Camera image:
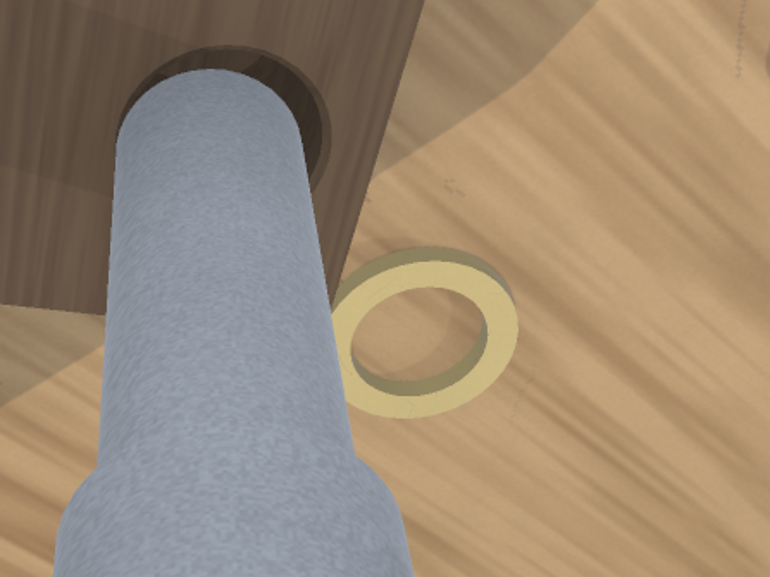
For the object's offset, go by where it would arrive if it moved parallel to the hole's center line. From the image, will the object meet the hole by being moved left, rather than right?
No
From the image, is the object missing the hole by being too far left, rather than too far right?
Yes
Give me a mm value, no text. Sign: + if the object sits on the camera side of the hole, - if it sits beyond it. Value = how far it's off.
1.0
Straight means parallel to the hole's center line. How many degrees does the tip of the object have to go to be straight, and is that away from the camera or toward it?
2°, toward the camera
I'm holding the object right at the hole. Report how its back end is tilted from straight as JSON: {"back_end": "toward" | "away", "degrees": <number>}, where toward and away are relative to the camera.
{"back_end": "toward", "degrees": 2}
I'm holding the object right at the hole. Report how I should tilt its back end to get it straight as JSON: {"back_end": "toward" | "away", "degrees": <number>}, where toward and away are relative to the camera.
{"back_end": "away", "degrees": 2}
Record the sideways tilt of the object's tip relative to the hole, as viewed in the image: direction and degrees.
Right, 2°
